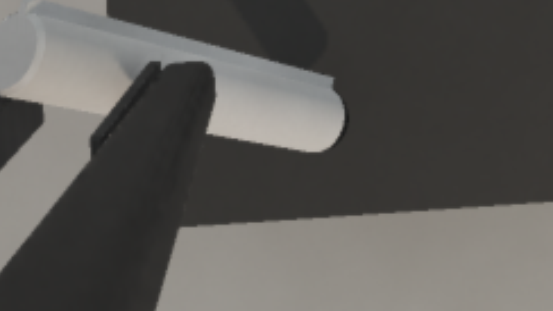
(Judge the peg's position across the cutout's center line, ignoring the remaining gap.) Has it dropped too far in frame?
No
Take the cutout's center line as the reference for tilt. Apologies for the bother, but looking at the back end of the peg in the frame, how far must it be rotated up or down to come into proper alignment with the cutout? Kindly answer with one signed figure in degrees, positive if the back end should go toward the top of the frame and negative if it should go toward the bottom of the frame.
-20°
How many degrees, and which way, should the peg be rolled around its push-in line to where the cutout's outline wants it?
9° counterclockwise.
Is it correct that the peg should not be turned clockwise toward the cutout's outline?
Yes
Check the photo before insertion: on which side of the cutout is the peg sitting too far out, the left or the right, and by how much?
The right, 1.9 mm
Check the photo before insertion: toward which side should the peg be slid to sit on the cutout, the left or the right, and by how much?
The left, 1.9 mm
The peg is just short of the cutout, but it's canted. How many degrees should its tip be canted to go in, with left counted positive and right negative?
+25°
